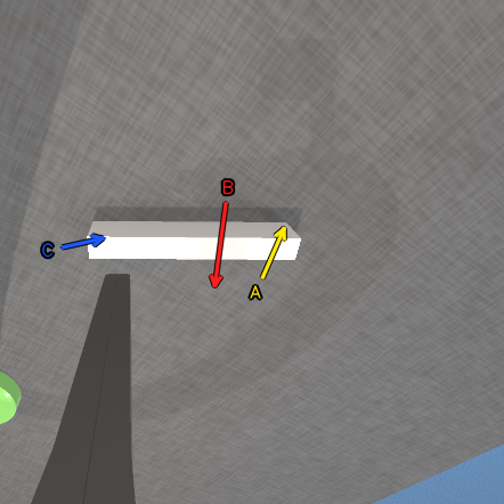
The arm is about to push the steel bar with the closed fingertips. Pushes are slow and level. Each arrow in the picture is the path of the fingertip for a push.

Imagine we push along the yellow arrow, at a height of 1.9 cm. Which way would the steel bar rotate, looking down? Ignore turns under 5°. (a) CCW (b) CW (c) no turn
a
